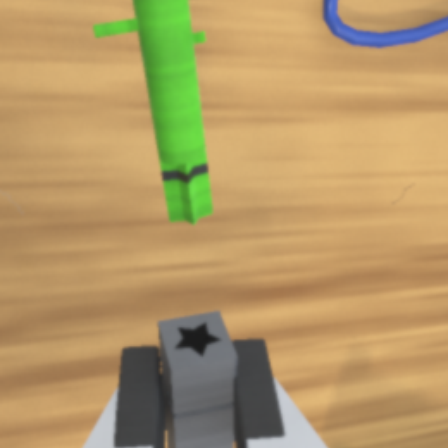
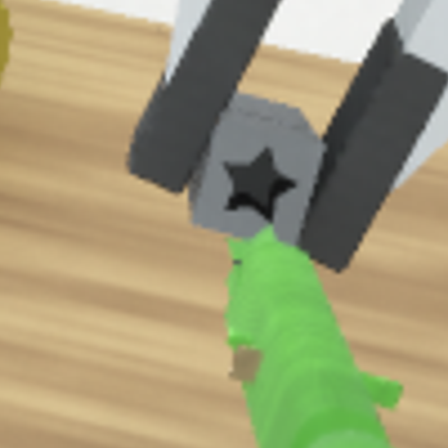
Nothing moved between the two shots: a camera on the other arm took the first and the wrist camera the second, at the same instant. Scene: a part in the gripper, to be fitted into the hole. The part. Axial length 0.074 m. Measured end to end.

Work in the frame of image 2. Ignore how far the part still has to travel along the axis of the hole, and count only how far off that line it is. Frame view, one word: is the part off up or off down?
down

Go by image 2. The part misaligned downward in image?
Yes

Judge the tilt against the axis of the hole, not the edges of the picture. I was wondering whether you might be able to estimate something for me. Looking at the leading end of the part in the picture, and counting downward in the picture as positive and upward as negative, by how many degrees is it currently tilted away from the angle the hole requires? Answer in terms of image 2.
-7°

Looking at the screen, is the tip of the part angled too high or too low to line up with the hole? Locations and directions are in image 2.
Too high

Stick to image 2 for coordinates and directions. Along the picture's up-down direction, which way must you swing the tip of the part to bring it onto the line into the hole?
Downward

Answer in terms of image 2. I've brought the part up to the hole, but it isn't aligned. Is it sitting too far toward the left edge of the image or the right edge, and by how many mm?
The left edge, 1 mm

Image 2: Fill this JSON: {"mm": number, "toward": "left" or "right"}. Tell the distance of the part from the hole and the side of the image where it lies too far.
{"mm": 1, "toward": "left"}

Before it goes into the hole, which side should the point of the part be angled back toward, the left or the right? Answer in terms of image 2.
It should be angled back toward the right.

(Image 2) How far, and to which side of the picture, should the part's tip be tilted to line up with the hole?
3° to the right

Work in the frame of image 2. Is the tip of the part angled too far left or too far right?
Too far left
